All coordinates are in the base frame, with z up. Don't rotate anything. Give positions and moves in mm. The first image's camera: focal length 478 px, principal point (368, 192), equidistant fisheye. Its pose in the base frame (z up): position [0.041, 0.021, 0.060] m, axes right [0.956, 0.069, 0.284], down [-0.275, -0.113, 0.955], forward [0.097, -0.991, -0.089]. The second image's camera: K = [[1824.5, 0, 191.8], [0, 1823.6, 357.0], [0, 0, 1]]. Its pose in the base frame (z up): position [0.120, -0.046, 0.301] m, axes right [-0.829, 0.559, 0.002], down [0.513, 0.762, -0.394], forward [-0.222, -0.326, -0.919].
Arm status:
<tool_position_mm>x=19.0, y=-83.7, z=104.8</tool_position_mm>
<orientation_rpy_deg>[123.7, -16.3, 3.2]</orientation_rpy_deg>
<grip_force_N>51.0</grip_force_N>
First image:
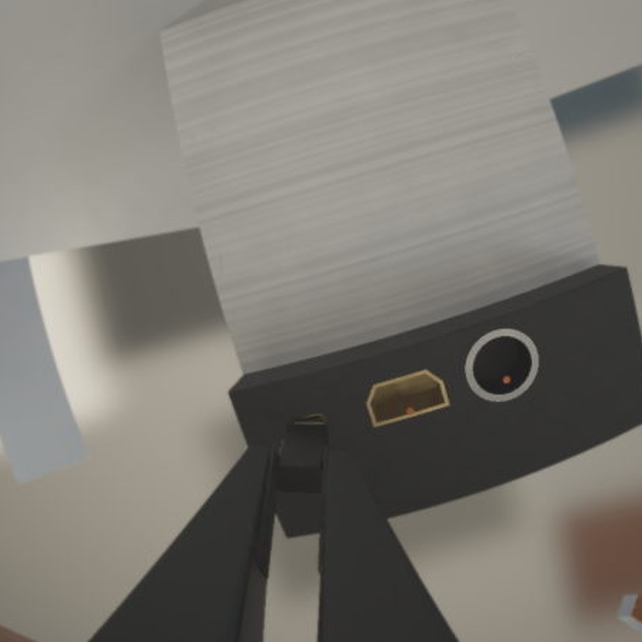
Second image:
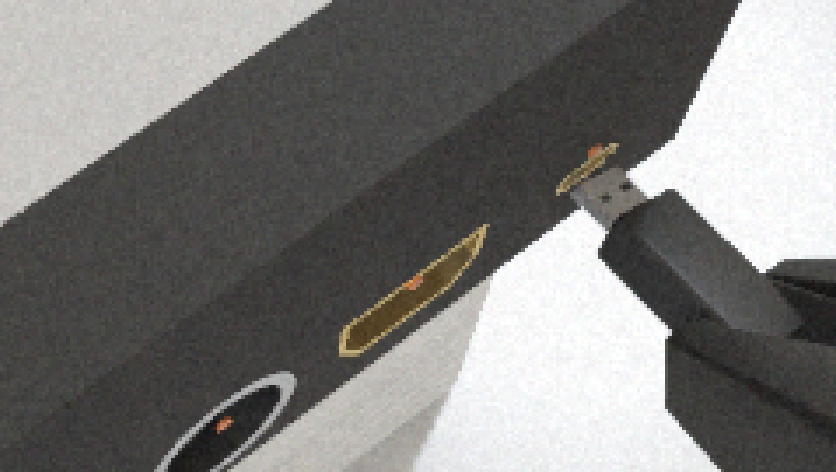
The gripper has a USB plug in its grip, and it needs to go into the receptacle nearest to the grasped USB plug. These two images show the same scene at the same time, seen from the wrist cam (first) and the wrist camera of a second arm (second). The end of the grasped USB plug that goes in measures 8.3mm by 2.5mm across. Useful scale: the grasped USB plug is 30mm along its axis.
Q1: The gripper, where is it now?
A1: x=19.0, y=-83.7, z=104.8

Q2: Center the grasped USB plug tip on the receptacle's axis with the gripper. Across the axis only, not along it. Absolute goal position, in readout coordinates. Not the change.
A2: x=18.3, y=-83.7, z=104.6
